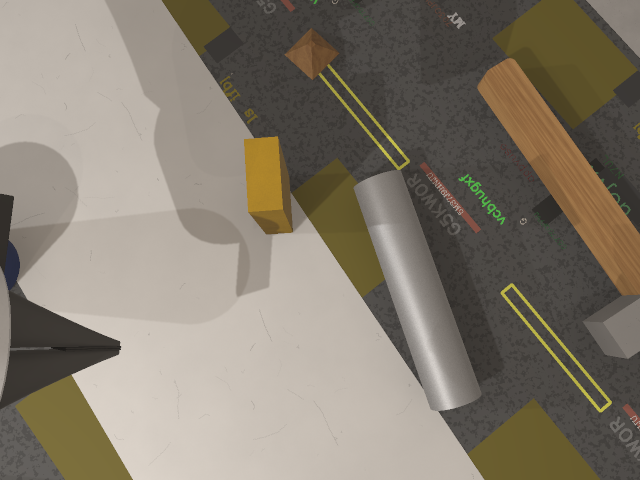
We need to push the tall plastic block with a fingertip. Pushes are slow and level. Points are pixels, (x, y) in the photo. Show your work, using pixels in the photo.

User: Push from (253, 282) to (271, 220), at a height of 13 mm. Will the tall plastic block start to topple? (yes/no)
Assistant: Center of mass: (271, 191)
The push is 13 mm up, and the edge of the base is 24 mm past the center of mass.
Tipping takes table friction over about 1.8, and most tables have less.
Answer: no
